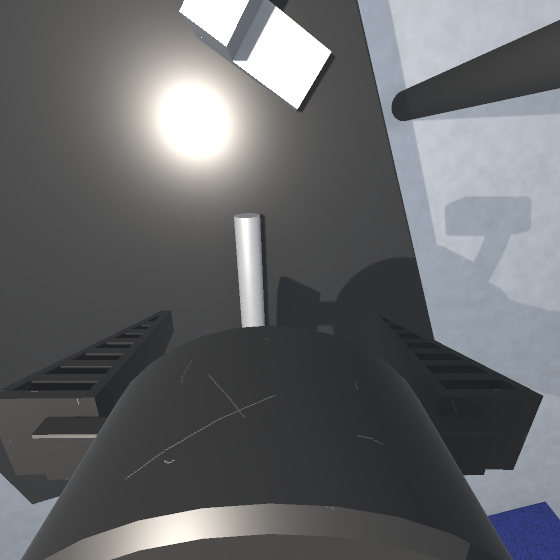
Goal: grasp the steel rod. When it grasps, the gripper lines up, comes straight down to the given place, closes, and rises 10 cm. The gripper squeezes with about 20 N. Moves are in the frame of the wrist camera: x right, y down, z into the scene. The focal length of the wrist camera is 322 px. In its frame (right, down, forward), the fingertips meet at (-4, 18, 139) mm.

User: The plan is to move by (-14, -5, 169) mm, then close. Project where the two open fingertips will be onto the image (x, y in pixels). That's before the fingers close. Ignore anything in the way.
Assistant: (216, 292) and (304, 293)

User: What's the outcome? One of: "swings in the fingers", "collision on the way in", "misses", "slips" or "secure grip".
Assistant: secure grip

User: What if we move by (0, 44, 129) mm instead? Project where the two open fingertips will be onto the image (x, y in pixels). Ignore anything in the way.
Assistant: (224, 354) and (325, 354)

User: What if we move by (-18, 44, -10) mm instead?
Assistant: (117, 436) and (328, 434)

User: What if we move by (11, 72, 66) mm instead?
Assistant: (224, 421) and (356, 421)

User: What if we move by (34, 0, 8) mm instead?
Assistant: (254, 318) and (436, 319)

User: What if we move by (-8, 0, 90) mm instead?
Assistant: (204, 304) and (322, 305)

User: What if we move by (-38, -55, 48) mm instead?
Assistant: (134, 214) and (280, 215)

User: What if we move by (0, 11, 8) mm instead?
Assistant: (178, 343) and (362, 343)
